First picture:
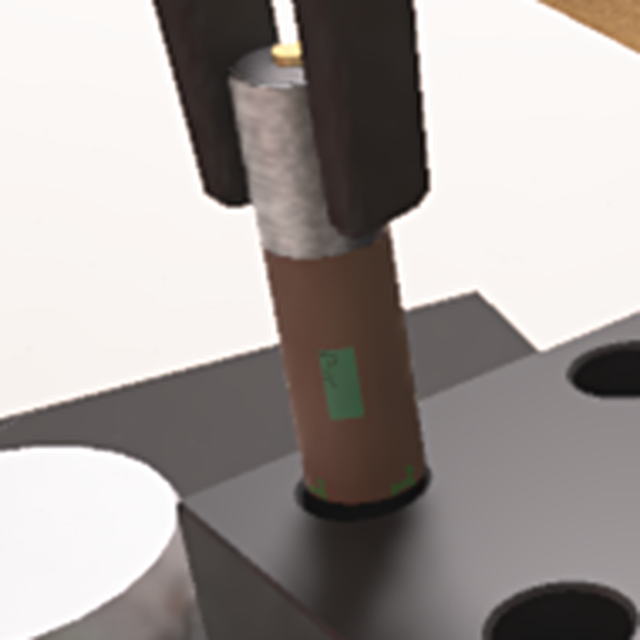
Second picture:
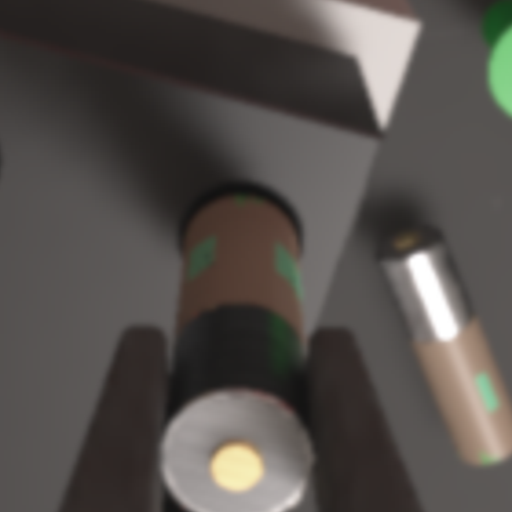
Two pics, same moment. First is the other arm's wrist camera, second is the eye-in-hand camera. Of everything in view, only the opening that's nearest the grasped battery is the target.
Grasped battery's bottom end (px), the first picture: [366, 473]
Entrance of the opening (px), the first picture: [363, 484]
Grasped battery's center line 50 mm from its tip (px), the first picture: [296, 60]
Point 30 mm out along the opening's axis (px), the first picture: [320, 249]
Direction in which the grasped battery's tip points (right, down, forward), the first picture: [0.07, 0.85, 0.52]
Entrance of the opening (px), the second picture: [240, 238]
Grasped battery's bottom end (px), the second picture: [240, 247]
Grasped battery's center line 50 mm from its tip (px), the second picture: [236, 460]
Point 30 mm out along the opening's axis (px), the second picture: [242, 347]
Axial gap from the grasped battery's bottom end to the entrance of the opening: 1.1 mm
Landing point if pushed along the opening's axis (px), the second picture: [240, 244]
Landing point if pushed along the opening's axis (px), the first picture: [367, 481]
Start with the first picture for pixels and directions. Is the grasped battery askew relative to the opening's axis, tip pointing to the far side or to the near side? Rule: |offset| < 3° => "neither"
neither
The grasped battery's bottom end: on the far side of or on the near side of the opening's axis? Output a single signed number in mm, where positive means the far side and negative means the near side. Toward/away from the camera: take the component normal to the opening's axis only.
0.5
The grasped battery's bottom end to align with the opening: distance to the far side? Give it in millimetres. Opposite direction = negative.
-0.5
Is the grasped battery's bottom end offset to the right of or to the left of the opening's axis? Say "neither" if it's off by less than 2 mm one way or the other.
neither
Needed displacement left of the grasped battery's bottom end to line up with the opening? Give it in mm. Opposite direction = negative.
0.6
